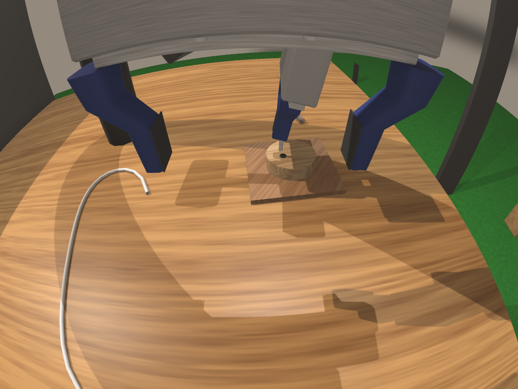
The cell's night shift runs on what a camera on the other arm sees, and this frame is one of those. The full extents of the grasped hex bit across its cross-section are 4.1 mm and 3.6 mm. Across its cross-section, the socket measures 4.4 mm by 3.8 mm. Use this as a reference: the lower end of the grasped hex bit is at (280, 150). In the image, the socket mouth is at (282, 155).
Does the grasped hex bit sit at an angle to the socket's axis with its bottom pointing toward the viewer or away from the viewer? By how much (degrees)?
Hard to tell from this view: probably between 10 degrees toward and 25 degrees away. A closer look or another angle would help.
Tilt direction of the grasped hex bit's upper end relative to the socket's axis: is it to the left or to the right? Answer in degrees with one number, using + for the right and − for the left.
2
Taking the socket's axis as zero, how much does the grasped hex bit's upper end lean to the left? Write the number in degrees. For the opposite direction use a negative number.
-2
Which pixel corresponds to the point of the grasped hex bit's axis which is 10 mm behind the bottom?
(281, 142)
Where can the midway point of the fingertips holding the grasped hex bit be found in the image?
(279, 134)
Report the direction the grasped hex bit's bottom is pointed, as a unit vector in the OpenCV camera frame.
[0.01, 0.68, 0.73]
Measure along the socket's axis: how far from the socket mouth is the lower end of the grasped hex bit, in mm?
7 mm
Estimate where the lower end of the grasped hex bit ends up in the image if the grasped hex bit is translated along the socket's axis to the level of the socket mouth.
(280, 155)
